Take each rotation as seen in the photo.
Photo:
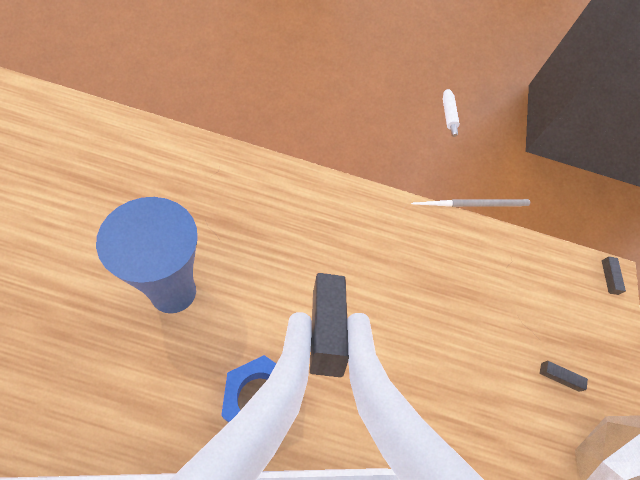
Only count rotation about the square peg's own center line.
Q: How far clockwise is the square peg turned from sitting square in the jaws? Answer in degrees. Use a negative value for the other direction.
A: 10
